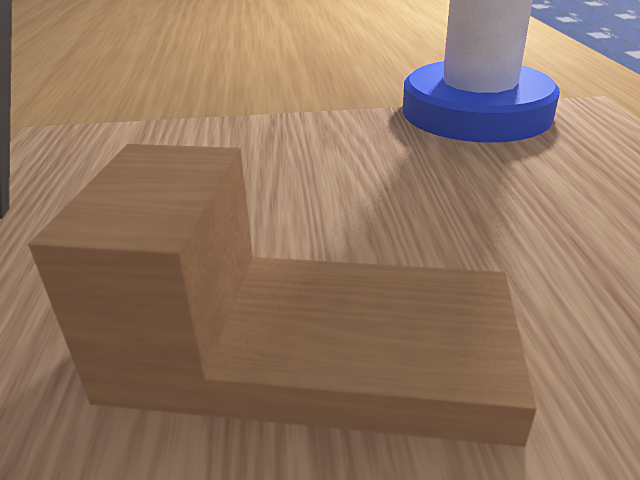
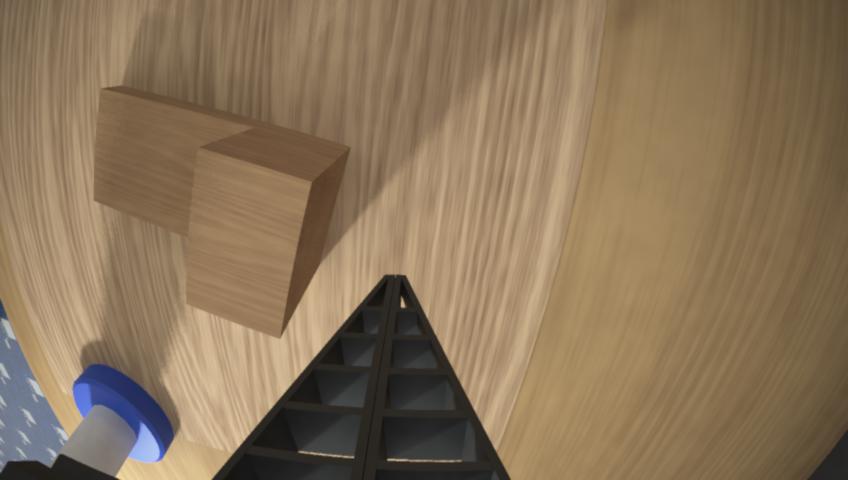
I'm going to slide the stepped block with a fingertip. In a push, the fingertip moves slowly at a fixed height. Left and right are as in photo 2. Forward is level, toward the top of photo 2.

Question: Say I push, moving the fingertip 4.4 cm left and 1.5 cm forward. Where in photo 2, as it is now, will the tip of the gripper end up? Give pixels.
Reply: (262, 239)

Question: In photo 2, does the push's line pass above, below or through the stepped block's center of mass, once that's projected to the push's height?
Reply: Through it

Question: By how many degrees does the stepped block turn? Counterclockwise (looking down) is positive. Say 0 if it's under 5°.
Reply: 0

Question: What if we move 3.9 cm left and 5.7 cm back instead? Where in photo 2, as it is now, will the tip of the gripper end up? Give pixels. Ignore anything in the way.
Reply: (307, 401)

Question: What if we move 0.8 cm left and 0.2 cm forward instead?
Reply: (369, 276)

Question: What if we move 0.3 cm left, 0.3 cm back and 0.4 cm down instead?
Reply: (388, 284)

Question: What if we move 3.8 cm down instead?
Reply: (402, 238)

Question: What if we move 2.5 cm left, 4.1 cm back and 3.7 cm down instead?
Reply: (351, 322)

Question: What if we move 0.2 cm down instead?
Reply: (396, 279)
